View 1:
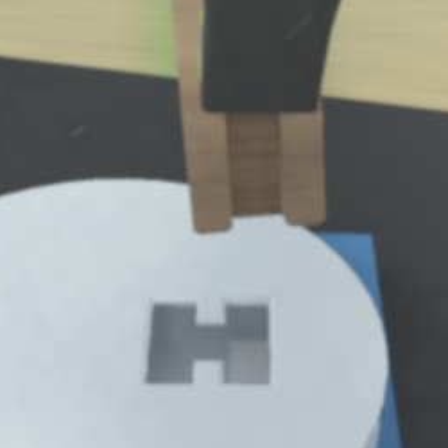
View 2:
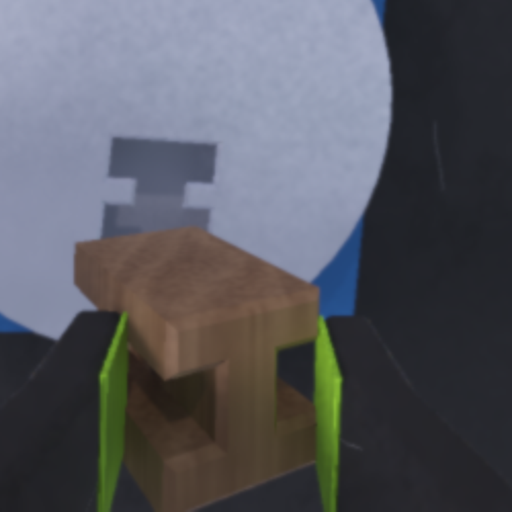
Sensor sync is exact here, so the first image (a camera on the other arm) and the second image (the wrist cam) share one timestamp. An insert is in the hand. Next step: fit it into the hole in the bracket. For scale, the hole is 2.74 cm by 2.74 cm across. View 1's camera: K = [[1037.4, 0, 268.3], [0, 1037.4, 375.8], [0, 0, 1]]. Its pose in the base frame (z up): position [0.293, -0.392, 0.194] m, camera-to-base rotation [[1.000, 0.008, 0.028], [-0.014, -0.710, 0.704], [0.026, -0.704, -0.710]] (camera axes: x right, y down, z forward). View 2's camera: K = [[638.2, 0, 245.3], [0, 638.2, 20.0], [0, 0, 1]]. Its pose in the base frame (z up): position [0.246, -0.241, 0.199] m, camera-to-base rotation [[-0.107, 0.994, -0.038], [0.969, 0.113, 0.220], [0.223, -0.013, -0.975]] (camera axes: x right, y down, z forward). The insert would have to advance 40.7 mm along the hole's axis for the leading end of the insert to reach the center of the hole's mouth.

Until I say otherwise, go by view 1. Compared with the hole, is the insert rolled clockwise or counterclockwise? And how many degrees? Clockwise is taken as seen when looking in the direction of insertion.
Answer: 5° counterclockwise
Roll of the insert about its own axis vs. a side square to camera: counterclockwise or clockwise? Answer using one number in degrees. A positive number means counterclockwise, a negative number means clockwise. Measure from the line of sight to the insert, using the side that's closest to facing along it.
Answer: 3
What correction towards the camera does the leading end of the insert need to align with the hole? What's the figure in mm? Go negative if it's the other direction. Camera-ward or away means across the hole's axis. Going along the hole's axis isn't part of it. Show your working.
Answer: View 1: tip at (254, 211), hole at (209, 338)
View 2: tip at (134, 297), hole at (160, 195)
Let g be the gap along the axis, d the offset away from view 1's camera, and s the offset to the right in view 1
s ≈ 9.3 mm
In view 1 it looks 24.2 mm out along the axis: 0.73 g + 0.68 d - 0.02 s = 24.2
In view 2 it looks -11.0 mm across the axis (right is positive): 0.9 d - 0.43 s = -11.0
Solving: g = 40.7 mm, d = -7.8 mm
Answer: -7.8
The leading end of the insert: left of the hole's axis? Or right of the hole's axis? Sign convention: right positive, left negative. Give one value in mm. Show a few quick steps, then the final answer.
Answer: Tip at (254, 211), hole at (209, 338)
Gap along the axis ≈ 40.7 mm
Pushed straight in, it lands at (251, 362)
Its miss has a component of 42.0 px right
Scale that way ≈ 4.49 px/mm
Offset = 42.0 / 4.49 = 9.4 mm
Answer: 9.4
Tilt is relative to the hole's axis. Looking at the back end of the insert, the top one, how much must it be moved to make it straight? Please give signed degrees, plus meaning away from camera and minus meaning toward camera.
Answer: -18°
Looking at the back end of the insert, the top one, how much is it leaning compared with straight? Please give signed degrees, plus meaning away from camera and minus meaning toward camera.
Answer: +18°
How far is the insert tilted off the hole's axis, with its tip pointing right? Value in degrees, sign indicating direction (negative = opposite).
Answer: 4
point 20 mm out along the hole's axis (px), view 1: (208, 268)
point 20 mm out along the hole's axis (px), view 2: (168, 217)
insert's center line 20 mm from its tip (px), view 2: (179, 336)
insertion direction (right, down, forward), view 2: [-0.22, 0.01, 0.97]
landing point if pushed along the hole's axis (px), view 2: (125, 230)
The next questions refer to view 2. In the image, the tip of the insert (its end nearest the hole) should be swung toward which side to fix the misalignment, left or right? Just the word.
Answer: right
